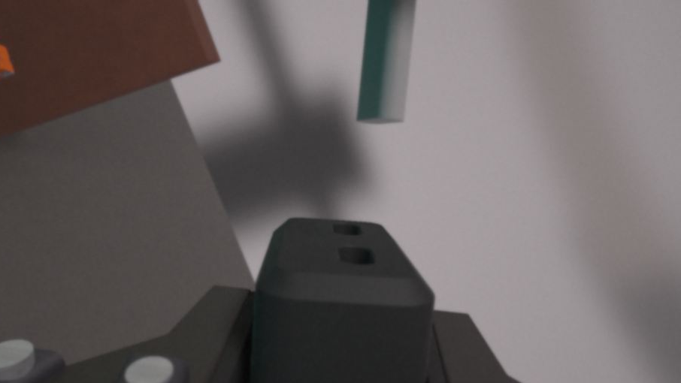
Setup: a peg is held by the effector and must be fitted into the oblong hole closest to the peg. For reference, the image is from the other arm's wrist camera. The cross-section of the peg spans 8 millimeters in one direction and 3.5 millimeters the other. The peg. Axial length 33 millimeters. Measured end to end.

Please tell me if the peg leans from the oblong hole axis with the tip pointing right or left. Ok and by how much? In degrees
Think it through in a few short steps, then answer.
Tip at x=379, y=121
10 mm back along its center line: x=387, y=38
If it were straight, that would be at x=386, y=36
The difference has a component of 1.2 px right
At about 8.44 px/mm, that's 1.2 / 8.44 = 0.1 mm
Its back end leans asin(0.1 / 10) = 1° that way, so its tip points left
Answer: left, 1°
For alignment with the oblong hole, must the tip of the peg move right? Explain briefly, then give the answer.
Tip at x=379, y=121, oblong hole at x=355, y=253
Gap along the axis ≈ 17.0 mm
Pushed straight in, it lands at x=367, y=256
Its miss has a component of 11.6 px right
Scale that way ≈ 7.87 px/mm
Offset = 11.6 / 7.87 = 1.5 mm
Answer: no
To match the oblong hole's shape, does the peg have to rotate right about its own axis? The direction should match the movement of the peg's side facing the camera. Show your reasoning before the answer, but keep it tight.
Across its tip, its midline runs from x=366, y=119 to x=391, y=123
Matched to the oblong hole, that would run from x=364, y=119 to x=393, y=122
So it's rolled about 22° right
Answer: no
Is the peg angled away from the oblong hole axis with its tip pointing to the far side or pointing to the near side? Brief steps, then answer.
If it were straight, the peg would be seen about 91° from end-on
It's seen about 96° from end-on
Its back end leans 96 - 91 = 5° to the far side, so its tip points to the near side
Answer: near side
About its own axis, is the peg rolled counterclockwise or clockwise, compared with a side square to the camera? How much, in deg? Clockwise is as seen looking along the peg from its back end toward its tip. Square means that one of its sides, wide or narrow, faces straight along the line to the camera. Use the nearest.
counterclockwise, 30°
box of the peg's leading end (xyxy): [356, 118, 403, 124]
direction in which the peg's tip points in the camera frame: [-0.09, 0.99, 0.06]
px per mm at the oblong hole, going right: 7.8
